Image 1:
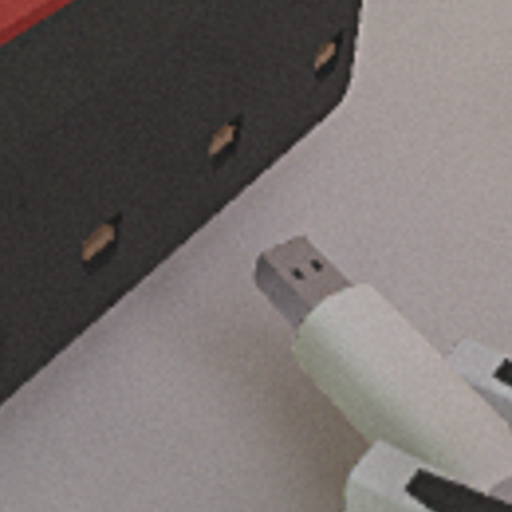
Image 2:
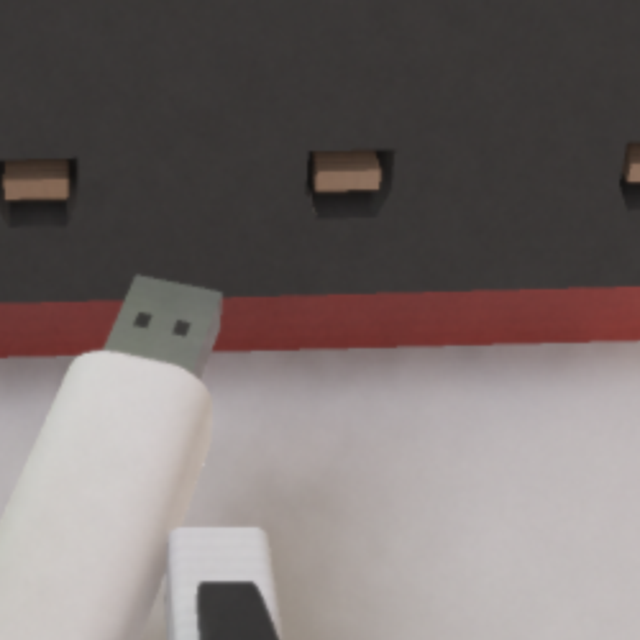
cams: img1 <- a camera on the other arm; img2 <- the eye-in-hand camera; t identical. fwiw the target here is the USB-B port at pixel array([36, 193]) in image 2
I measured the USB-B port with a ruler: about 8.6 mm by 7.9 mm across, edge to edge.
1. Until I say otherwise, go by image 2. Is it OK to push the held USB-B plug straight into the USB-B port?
Not yet. Tilt the held USB-B plug's rear end 19° to the right and 9° toward the viewer, pivoting on its tip. Shift the held USB-B plug 13.3 mm to the left and 0.7 mm toward the viewer. Then slide it straight in.
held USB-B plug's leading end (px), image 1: (275, 260)
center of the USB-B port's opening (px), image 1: (102, 247)
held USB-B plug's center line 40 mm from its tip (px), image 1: (472, 471)
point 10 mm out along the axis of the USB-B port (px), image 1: (159, 276)
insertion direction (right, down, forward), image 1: [-0.79, -0.37, 0.48]
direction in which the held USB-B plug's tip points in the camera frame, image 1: [-0.55, -0.62, 0.56]
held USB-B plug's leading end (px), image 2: (178, 310)
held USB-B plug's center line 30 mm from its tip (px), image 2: (77, 562)
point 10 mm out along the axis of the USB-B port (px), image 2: (34, 246)
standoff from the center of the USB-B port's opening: 20.6 mm
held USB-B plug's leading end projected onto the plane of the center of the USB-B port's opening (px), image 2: (167, 194)
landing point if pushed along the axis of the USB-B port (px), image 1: (157, 204)
